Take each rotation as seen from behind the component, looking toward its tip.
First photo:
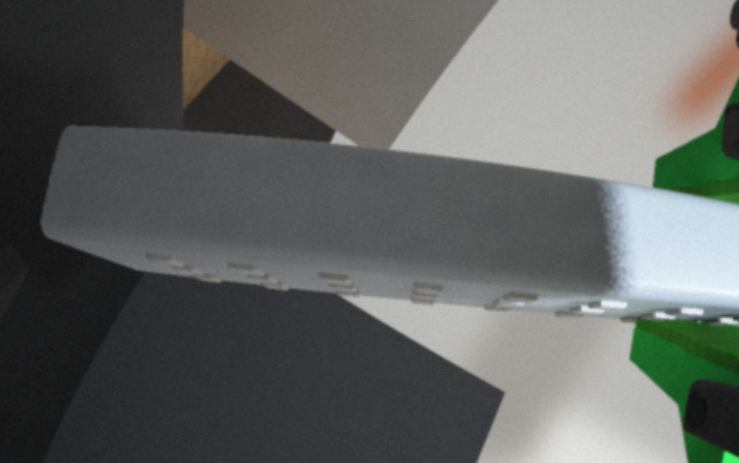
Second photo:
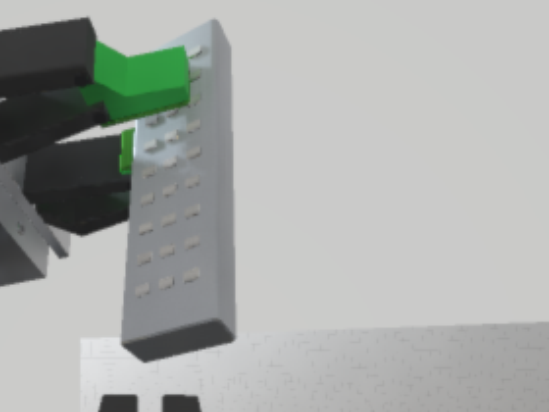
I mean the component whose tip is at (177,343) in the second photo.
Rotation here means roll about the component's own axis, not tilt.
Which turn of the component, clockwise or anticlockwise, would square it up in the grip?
Anticlockwise
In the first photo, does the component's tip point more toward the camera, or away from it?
Away
